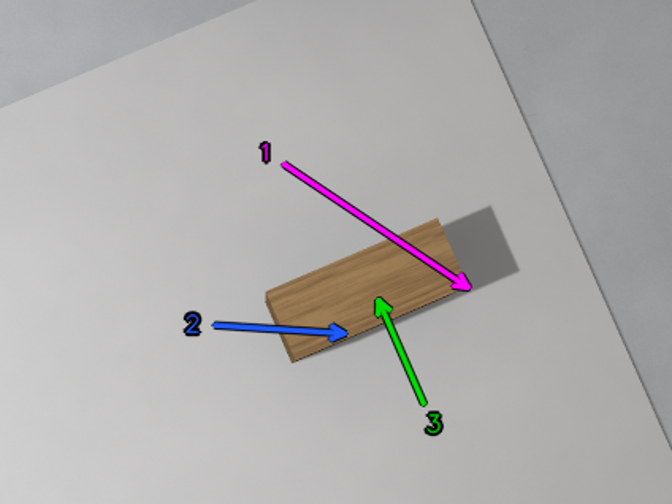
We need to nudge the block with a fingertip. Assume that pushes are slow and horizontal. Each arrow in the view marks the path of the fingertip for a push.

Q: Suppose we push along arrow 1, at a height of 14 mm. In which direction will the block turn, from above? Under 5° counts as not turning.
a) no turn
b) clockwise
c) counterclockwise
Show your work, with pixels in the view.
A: The push goes from (284, 164) to (467, 287).
In the view, it goes mostly right.
The center of mass is at (360, 294).
The push's line passes above the center of mass.
Pushing right, above the center of mass, turns it clockwise.
Answer: b
